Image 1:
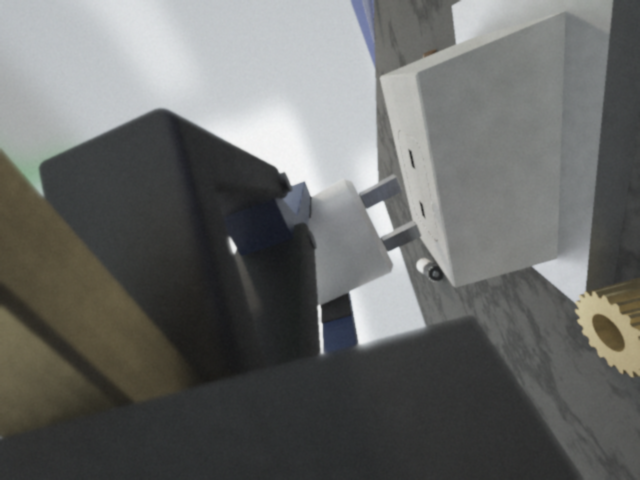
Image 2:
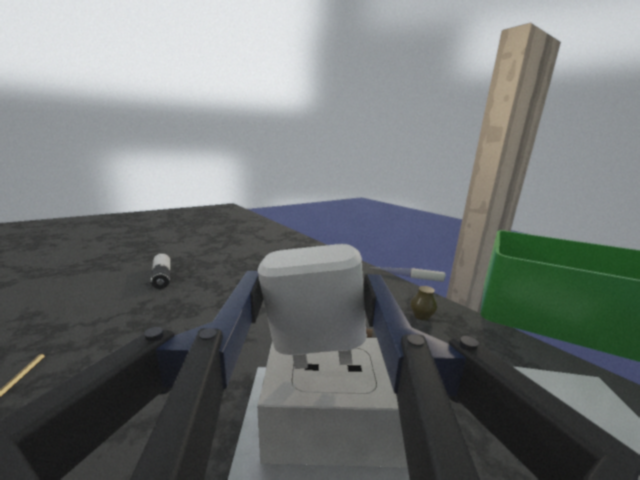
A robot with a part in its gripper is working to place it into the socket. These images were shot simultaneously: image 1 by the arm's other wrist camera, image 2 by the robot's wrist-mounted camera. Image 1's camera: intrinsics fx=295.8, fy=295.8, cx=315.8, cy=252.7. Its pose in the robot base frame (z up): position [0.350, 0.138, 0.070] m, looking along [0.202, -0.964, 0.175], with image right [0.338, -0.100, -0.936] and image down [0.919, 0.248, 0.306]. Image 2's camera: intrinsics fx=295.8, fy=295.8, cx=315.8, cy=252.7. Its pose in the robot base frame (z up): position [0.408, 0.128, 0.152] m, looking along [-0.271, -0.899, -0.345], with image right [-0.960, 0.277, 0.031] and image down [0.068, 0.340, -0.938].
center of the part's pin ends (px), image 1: (408,206)
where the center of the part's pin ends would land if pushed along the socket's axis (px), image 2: (323,373)
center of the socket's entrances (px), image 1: (417,185)
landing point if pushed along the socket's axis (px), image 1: (423,201)
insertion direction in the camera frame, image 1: [0.94, -0.31, -0.18]
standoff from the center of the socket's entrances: 5.7 mm

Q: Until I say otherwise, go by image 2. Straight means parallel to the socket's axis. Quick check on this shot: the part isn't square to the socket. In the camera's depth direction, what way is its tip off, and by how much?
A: Away from the camera, 3°

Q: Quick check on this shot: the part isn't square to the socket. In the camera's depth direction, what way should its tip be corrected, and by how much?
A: Toward the camera, 3°
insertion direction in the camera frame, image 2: [-0.03, 0.94, 0.35]
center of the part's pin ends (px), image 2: (323,364)
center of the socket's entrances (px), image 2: (333,367)
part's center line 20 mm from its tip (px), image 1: (363,229)
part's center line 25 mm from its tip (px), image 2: (317,322)
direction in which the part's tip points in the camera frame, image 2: [0.12, 0.92, 0.38]

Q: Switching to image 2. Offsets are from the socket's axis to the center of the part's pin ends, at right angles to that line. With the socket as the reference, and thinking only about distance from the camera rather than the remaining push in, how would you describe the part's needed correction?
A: Further from the camera

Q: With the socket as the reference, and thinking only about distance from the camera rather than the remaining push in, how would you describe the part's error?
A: Closer to the camera than the target

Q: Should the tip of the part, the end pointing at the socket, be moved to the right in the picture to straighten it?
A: No

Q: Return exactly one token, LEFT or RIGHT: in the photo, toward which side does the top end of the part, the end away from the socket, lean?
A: LEFT

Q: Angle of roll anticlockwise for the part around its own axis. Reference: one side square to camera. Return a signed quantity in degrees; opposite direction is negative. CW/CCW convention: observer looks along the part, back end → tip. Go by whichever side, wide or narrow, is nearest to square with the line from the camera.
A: -5
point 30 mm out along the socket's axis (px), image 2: (336,317)
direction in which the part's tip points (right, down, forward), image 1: [0.87, -0.44, -0.21]
